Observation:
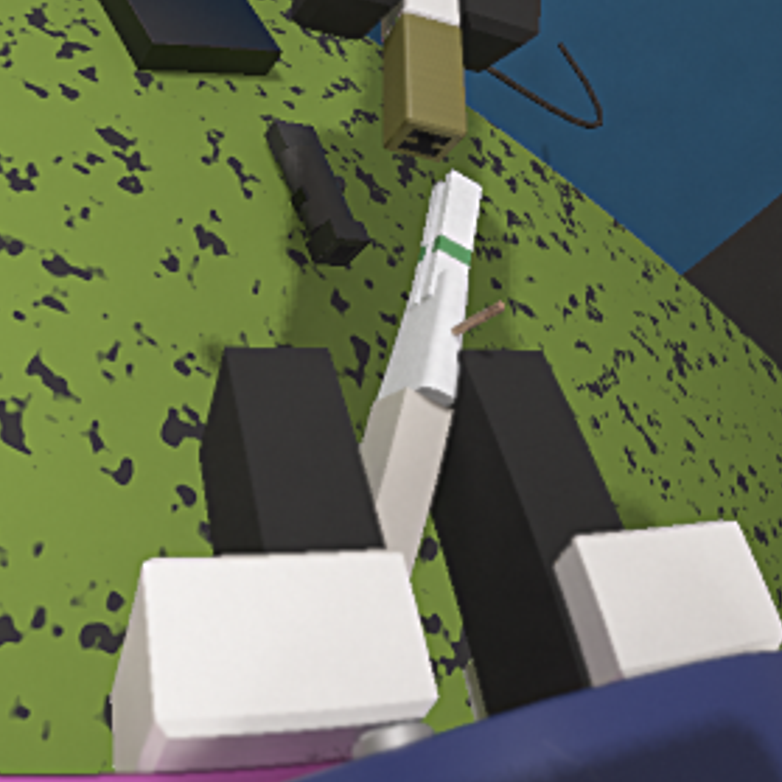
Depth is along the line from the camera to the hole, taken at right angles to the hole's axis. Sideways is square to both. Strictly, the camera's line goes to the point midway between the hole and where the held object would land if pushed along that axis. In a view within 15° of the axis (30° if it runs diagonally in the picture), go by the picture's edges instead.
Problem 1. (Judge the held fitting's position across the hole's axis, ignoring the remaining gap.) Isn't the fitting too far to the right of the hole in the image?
Yes
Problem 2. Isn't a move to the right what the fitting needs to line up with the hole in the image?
No
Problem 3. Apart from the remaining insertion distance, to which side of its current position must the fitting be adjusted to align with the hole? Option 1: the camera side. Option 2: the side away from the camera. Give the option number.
1
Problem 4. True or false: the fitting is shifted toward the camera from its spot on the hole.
False
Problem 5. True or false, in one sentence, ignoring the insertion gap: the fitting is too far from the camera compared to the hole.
True, it is too far from the camera.
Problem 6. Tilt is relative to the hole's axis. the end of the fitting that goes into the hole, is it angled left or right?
right
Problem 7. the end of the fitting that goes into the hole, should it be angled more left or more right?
left
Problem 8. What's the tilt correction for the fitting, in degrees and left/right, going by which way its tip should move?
8.9° left
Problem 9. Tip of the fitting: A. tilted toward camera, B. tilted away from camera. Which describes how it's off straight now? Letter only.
B
